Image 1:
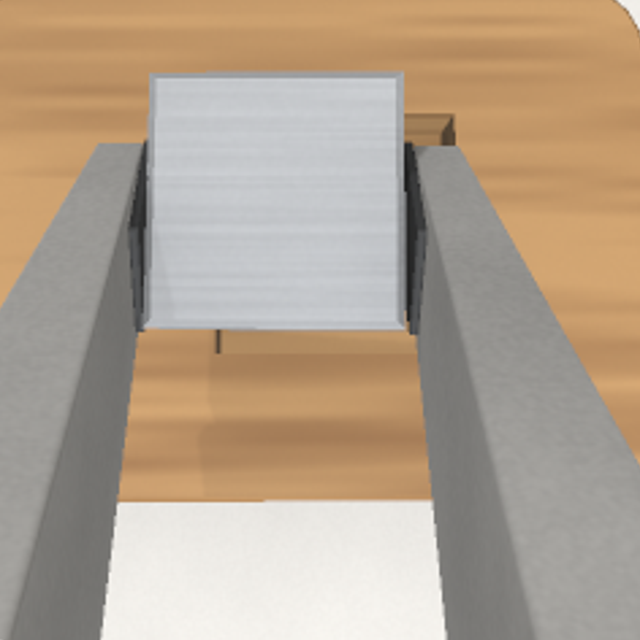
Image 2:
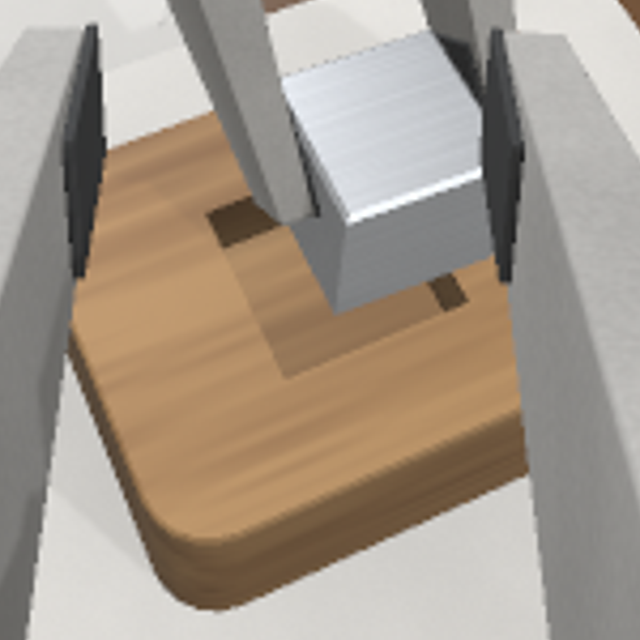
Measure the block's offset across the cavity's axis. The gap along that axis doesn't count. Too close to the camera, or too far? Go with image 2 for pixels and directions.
Too far.
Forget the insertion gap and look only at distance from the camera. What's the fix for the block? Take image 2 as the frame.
Move it toward the camera.
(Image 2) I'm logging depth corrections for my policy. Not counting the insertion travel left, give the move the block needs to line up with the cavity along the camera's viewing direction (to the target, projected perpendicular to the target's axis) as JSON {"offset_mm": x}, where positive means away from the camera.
{"offset_mm": -3.5}
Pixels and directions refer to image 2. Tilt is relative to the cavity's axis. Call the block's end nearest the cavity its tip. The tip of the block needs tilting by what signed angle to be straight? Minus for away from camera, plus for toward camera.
-3.5°
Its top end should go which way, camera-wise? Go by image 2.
Toward the camera.
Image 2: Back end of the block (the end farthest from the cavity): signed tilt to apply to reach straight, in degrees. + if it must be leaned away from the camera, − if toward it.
-3.5°
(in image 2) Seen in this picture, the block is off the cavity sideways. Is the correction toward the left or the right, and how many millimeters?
Toward the left, 6.4 mm
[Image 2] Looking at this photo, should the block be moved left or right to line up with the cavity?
It should be moved left.
